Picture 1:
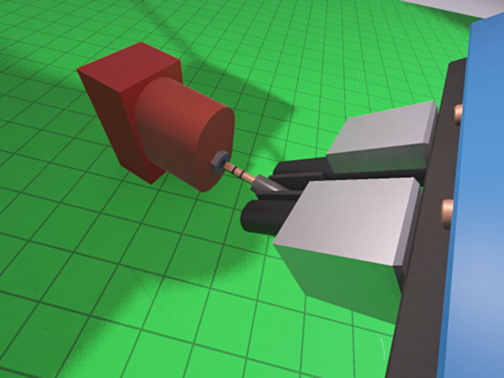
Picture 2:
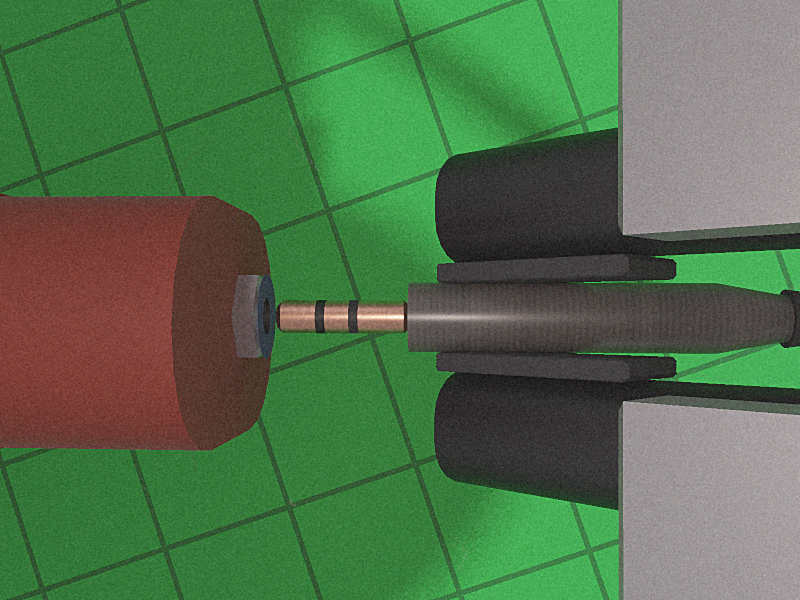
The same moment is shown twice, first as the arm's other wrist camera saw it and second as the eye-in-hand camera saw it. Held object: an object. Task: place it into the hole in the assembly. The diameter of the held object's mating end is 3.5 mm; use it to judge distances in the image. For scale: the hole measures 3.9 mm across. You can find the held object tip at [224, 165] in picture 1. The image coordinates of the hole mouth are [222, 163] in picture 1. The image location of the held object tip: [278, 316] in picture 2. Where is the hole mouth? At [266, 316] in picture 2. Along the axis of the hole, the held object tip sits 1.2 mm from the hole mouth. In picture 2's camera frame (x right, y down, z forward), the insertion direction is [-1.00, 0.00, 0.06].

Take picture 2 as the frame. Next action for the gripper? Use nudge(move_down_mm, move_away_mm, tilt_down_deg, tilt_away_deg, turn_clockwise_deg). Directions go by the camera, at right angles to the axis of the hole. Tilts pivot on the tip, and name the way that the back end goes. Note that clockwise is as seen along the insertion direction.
nudge(0.0, 0.0, 0, 0, 0)
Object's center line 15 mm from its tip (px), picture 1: [257, 183]
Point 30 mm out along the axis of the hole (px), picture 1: [289, 201]
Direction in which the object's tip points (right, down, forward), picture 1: [-0.84, -0.48, 0.23]
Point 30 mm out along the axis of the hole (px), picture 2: [549, 317]
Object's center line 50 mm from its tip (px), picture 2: [757, 318]
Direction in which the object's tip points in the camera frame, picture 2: [-1.00, 0.00, 0.06]
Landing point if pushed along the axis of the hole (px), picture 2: [266, 316]
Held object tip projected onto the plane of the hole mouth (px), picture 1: [222, 163]
